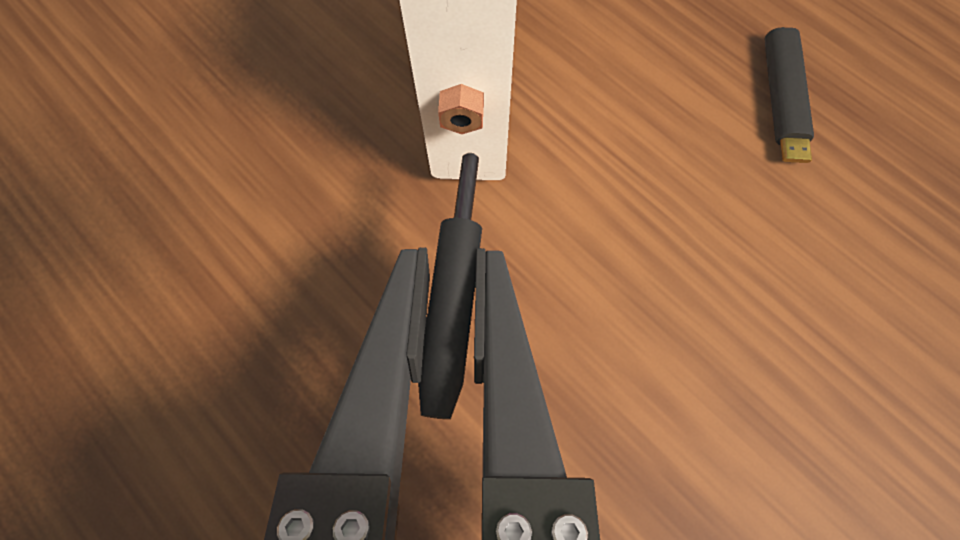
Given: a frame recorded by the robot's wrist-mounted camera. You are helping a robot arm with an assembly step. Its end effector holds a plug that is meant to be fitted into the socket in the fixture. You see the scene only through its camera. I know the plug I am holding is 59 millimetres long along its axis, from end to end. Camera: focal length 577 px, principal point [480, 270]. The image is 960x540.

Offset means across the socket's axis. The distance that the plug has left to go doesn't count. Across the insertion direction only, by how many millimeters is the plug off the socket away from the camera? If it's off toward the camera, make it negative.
+7.0 mm

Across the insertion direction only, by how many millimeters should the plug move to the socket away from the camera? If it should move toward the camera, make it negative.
-7.0 mm

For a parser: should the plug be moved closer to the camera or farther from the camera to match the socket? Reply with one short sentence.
It should be moved closer to the camera.

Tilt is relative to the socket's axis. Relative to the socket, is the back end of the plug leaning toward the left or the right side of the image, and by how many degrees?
Toward the left side, 4 degrees

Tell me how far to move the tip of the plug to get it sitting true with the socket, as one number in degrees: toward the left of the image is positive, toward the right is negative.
4°

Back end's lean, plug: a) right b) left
b

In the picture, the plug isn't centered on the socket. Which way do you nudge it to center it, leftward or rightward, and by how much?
Leftward, 2.7 mm

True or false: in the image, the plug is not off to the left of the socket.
True

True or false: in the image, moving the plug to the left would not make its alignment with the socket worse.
True
